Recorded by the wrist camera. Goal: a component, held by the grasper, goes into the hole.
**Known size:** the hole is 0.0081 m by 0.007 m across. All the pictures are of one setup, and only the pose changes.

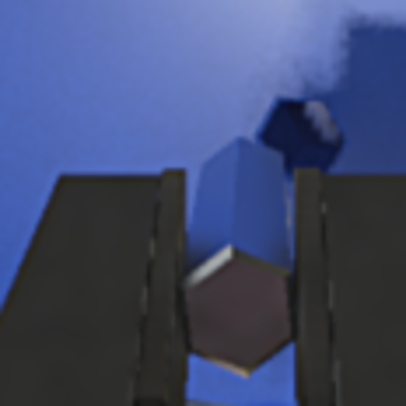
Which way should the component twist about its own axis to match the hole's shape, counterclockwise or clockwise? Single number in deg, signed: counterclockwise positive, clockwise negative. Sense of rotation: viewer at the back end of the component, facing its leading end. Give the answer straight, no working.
23
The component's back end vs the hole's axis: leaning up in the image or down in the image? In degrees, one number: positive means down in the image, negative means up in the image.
-8
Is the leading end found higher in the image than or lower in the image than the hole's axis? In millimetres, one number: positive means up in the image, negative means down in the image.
0.0
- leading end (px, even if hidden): [245, 180]
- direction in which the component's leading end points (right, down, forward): [0.00, 0.02, 1.00]

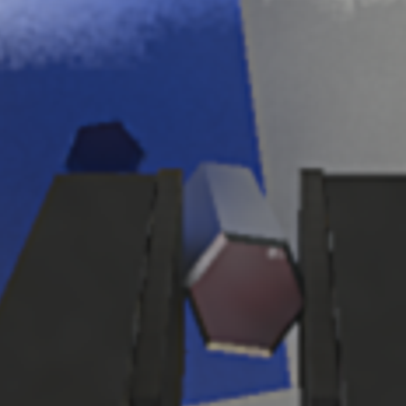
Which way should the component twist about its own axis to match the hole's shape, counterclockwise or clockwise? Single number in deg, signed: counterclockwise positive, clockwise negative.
17
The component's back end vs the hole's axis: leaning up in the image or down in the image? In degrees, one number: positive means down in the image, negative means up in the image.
-5
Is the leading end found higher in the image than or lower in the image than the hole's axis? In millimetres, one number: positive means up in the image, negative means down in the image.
1.2
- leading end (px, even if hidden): [219, 204]
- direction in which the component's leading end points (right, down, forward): [-0.07, 0.10, 0.99]

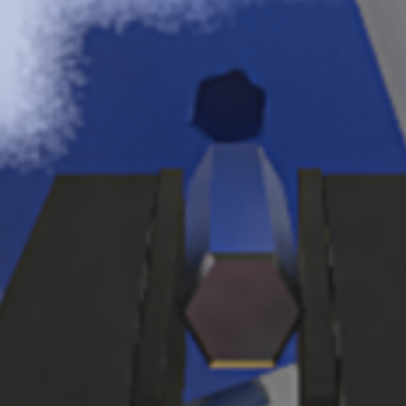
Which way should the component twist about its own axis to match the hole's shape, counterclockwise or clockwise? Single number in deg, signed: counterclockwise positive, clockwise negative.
19
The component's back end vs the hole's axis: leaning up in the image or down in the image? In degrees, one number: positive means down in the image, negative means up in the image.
0
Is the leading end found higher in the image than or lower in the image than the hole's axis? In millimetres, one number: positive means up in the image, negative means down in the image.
-2.4
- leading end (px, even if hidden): [234, 183]
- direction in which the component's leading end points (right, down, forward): [-0.03, 0.03, 1.00]

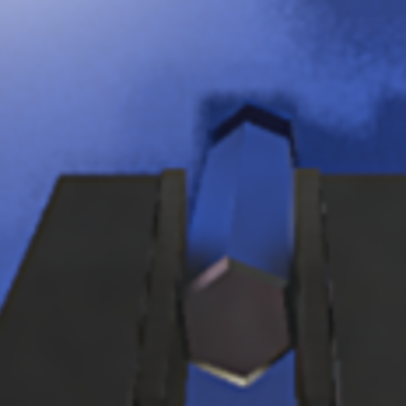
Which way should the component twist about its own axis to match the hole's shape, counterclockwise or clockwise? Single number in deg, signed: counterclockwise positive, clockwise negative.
0
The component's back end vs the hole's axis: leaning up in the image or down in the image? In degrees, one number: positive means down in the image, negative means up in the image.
0
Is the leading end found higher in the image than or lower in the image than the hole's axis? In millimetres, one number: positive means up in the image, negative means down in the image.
0.0
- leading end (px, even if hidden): [252, 167]
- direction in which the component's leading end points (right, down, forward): [0.02, -0.03, 1.00]

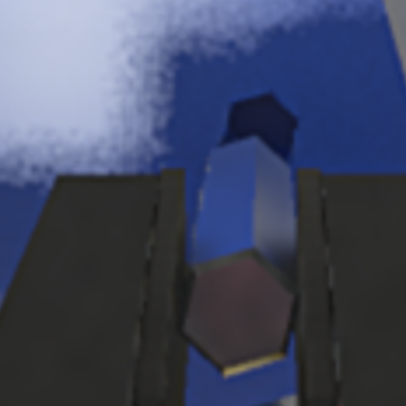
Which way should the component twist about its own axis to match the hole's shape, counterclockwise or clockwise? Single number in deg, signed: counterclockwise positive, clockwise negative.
-1
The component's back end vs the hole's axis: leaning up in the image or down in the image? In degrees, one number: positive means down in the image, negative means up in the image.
1
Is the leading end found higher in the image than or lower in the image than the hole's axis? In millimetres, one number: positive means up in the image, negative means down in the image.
0.0
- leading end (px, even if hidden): [245, 180]
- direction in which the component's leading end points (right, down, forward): [0.00, 0.02, 1.00]

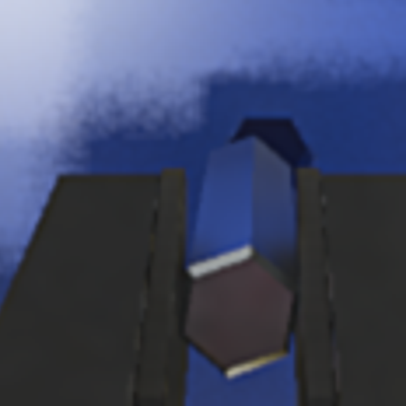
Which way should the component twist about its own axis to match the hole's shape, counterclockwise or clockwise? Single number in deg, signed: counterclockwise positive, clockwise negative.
-20
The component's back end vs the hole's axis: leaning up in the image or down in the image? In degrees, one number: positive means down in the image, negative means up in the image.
-1
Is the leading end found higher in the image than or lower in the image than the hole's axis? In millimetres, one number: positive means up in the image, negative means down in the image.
-0.6
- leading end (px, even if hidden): [245, 180]
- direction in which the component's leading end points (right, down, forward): [0.00, 0.02, 1.00]

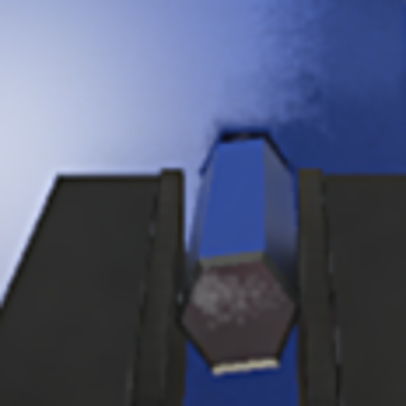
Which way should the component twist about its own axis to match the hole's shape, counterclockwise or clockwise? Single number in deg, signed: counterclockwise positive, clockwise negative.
-5
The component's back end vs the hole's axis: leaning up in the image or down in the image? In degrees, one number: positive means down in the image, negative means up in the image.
8
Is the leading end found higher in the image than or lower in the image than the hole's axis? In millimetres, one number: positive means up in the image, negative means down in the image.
0.0
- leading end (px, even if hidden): [245, 180]
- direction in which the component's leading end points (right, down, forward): [0.00, 0.02, 1.00]

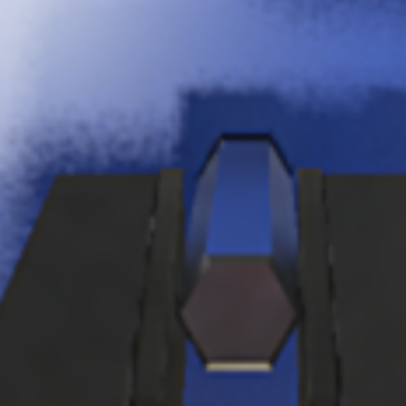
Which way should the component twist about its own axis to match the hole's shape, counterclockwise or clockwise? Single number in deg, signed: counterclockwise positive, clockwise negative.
0
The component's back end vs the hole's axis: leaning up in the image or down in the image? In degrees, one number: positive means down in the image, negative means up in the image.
0
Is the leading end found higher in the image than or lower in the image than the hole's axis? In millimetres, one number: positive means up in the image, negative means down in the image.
0.0
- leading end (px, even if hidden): [245, 180]
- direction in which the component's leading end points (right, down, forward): [0.00, 0.02, 1.00]
